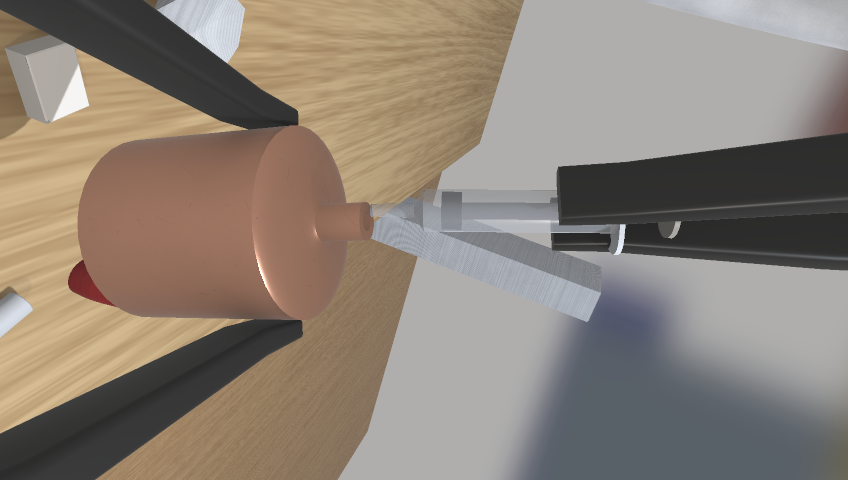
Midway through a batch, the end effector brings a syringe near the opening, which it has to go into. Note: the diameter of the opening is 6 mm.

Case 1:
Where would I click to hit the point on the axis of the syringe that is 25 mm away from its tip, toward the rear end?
[452, 210]

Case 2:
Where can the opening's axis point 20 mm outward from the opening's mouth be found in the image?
[429, 218]

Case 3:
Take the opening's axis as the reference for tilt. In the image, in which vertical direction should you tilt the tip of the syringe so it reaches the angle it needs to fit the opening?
Down

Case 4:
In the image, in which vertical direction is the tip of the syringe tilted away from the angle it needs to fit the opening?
Up

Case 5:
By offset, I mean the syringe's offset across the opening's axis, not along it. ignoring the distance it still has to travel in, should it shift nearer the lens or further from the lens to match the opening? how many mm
nearer the lens, 1.5 mm

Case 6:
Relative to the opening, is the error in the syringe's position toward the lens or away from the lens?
Away from the lens

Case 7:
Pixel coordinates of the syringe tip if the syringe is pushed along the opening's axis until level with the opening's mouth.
[368, 210]

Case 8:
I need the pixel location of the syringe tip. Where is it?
[371, 210]

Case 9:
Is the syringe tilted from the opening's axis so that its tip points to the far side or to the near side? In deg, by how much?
12 degrees to the near side

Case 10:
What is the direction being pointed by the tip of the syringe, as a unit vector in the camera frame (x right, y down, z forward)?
[-1.00, -0.01, 0.08]

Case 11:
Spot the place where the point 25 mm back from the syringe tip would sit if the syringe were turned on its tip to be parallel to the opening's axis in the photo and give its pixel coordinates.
[450, 206]

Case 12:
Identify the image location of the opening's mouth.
[366, 221]

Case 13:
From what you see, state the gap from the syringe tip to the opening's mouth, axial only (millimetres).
1.0
